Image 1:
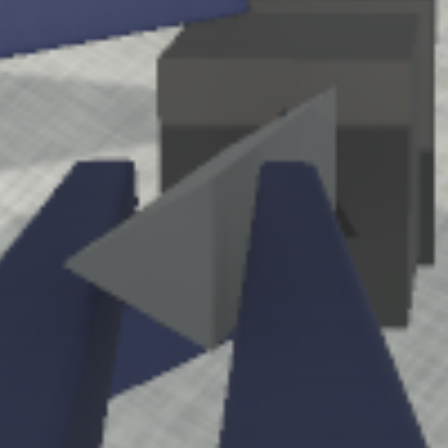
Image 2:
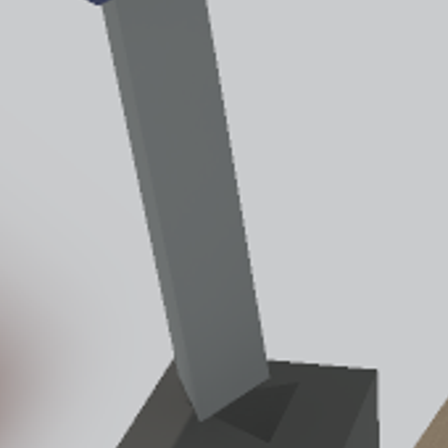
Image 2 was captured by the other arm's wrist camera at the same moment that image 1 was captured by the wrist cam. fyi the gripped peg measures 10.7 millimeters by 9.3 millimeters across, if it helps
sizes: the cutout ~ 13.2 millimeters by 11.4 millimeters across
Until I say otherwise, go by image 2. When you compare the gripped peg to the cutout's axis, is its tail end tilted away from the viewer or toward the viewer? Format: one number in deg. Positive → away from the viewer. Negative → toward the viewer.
-1
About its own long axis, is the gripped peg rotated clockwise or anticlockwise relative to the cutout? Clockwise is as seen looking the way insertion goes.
Clockwise
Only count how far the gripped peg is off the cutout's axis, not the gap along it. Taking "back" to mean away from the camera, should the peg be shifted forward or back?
forward
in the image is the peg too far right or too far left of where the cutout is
too far left
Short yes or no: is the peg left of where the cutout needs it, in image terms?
Yes
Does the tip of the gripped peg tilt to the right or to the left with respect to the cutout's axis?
Right
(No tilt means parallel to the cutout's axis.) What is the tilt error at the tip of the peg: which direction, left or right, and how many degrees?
Right, 5°
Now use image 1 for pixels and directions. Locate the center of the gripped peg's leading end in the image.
[299, 147]
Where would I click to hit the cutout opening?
[283, 194]
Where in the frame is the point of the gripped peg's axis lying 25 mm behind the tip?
[260, 181]
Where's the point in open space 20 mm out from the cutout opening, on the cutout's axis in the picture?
[264, 242]
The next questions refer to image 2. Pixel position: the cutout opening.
[251, 408]
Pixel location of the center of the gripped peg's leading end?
[216, 391]
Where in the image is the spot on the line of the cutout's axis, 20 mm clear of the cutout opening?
[237, 240]
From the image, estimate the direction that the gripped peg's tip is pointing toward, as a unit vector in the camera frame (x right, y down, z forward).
[0.08, 0.78, 0.61]
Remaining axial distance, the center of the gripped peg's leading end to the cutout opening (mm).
0.9 mm
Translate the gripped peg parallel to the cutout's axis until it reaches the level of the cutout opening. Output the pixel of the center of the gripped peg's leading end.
[216, 398]
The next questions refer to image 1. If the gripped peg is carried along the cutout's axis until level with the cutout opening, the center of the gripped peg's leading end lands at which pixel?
[300, 145]
